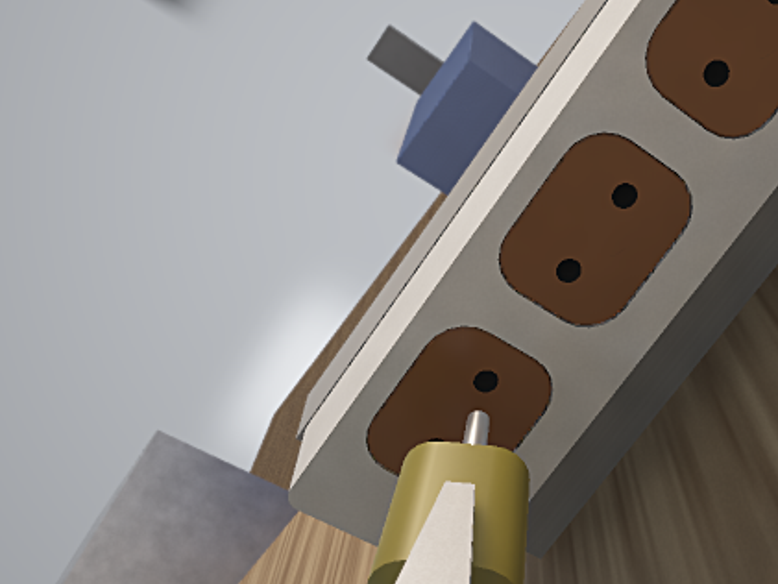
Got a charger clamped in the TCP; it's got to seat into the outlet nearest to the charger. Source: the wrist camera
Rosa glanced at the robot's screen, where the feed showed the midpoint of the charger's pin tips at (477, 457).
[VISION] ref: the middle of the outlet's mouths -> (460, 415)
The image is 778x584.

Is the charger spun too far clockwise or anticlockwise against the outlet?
anticlockwise
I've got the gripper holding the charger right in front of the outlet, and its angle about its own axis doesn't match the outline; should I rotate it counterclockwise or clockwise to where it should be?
Rotate it 33° clockwise.
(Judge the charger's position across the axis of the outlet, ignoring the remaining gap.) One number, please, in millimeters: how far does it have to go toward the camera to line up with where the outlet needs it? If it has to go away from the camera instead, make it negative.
+2.9 mm
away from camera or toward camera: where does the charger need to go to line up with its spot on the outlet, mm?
toward camera, 2.9 mm
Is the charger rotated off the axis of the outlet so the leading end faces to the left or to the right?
Right
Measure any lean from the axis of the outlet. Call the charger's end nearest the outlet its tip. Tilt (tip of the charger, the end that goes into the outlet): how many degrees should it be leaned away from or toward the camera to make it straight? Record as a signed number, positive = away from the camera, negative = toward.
3°
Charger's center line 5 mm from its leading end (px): (474, 476)
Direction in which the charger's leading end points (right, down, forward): [0.08, -0.33, 0.94]
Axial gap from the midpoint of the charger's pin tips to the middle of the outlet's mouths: 10.4 mm
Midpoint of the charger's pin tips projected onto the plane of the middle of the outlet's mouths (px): (473, 425)
